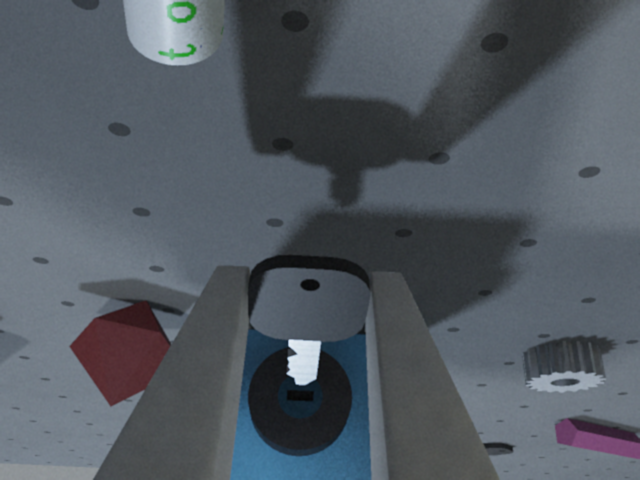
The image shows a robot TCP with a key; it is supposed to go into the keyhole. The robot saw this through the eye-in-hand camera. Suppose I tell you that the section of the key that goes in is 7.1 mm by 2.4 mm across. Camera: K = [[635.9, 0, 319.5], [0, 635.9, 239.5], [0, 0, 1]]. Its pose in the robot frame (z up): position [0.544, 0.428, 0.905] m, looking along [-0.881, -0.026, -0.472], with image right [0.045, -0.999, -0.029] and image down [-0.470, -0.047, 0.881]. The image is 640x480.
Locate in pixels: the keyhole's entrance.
(300, 395)

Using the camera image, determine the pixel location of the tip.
(300, 380)

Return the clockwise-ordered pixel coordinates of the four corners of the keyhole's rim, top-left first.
(287, 389), (313, 390), (313, 401), (286, 400)

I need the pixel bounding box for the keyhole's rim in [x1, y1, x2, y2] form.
[286, 389, 313, 401]

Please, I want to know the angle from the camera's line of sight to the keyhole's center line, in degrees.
14°

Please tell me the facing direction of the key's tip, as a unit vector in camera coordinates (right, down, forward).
[-0.07, 0.67, 0.74]

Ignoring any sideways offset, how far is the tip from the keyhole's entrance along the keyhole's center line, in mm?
Unclear when looking along the axis: roughly 23 to 44 mm. A side view would settle it.

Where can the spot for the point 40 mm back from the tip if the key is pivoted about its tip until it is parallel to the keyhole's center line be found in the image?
(304, 322)

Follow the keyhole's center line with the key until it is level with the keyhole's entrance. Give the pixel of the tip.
(298, 409)

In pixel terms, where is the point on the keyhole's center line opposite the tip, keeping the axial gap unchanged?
(302, 363)

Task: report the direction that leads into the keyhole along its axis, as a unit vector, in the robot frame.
[-1.00, 0.00, 0.00]

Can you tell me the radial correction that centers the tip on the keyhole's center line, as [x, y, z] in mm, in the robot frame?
[0.0, -0.3, -4.1]

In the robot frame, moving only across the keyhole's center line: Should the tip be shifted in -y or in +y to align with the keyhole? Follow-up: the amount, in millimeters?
-y, 0.3 mm

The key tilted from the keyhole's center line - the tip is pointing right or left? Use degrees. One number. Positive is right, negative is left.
-2

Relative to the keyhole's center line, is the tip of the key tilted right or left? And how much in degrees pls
left, 2°

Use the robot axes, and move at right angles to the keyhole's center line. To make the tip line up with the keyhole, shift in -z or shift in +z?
-z

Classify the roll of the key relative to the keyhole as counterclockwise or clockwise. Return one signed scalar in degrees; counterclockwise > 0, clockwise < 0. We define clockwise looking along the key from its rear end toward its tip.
0

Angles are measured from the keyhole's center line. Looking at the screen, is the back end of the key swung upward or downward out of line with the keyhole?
upward

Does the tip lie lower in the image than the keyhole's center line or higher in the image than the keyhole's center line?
lower

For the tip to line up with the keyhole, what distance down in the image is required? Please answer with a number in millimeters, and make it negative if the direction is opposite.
-4.1

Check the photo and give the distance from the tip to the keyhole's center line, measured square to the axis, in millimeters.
4.1 mm
